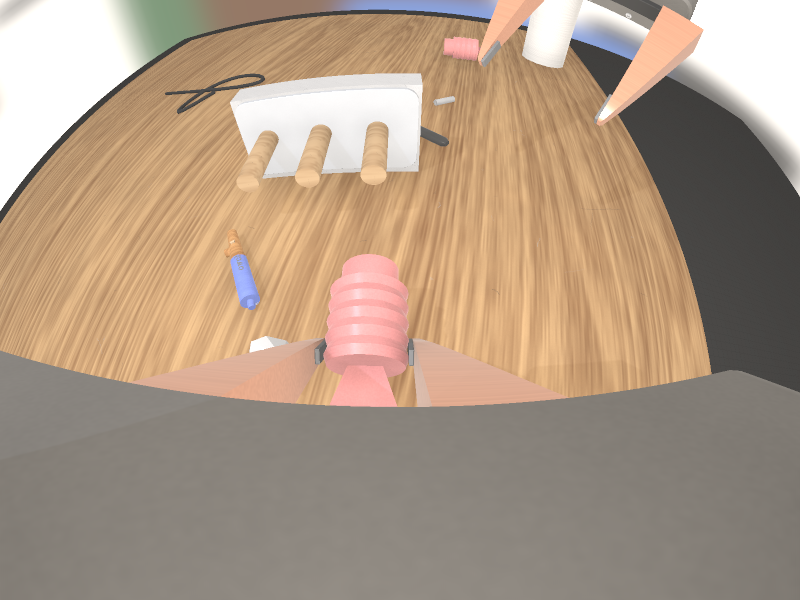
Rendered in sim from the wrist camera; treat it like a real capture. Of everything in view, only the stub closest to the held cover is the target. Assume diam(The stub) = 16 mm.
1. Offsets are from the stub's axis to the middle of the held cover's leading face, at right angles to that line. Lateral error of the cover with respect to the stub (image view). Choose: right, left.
Right
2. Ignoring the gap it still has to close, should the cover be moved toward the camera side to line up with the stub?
Yes
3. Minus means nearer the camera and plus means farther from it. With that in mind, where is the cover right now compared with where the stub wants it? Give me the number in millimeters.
+2.2 mm
